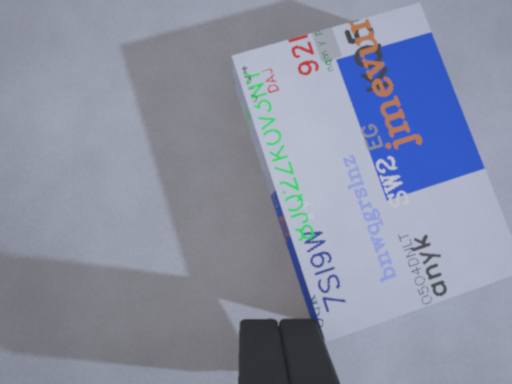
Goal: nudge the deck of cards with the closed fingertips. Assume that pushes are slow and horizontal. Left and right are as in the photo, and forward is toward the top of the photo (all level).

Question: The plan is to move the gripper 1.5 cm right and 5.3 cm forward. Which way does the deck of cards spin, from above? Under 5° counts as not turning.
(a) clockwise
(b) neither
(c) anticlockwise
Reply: b
